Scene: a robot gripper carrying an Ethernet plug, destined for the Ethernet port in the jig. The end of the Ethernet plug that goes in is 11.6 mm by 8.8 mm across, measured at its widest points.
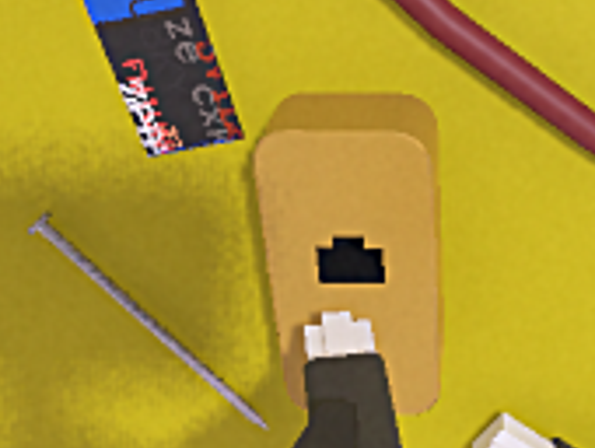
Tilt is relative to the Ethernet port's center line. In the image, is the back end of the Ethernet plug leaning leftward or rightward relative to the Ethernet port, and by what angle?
Rightward, 13°

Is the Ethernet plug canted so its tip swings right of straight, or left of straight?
Left

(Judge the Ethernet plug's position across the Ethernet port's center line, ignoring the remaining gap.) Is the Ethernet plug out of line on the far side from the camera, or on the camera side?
On the far side from the camera, 8.5 mm.

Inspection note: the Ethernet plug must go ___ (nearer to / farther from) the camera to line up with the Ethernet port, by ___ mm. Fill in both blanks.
Nearer to, 8.5 mm
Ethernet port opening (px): (350, 265)
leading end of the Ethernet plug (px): (338, 337)
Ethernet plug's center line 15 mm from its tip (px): (346, 387)
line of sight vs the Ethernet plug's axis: 35 deg
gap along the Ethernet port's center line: 11.5 mm
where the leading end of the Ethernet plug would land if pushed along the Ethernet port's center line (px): (346, 305)
